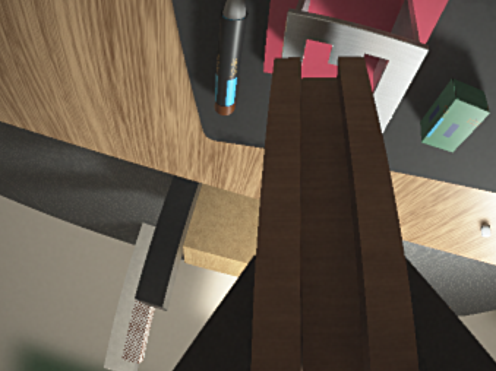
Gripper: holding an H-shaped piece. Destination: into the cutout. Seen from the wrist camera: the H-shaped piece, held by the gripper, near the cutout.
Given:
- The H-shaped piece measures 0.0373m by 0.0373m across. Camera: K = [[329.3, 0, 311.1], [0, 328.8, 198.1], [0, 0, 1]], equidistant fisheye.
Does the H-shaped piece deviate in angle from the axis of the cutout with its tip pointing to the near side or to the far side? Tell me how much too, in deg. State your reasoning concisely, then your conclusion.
If it were straight, the H-shaped piece would be seen about 44° from end-on
It's seen about 38° from end-on
Its tail end leans 44 - 38 = 6° to the near side, so its tip points to the far side
Answer: 6° to the far side
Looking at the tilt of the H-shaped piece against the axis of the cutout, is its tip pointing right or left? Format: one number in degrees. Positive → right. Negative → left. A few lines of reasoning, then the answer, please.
Tip at (319, 90)
50 mm back along its center line: (324, 179)
If it were straight, that would be at (301, 185)
The difference has a component of 21.3 px right
At about 2.79 px/mm, that's 21.3 / 2.79 = 7.6 mm
Its tail end leans asin(7.6 / 50) = 9° that way, so its tip points left
Answer: -9
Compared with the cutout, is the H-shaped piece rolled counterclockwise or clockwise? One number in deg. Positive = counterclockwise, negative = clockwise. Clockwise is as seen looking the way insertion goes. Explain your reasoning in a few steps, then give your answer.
Across its tip, its midline runs from (277, 92) to (360, 90)
Matched to the cutout, that would run from (278, 86) to (358, 96)
So it's rolled about 11° counterclockwise
Answer: 11
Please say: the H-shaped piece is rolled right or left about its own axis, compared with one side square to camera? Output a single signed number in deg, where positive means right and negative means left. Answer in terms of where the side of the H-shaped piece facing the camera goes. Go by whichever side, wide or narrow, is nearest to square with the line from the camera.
3
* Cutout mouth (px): (339, 78)
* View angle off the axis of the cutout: 42°
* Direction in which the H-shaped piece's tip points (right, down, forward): [-0.02, -0.84, 0.54]
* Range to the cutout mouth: 16.3 cm
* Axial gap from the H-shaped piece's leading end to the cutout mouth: 13.3 mm
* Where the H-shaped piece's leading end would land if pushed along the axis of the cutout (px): (322, 72)
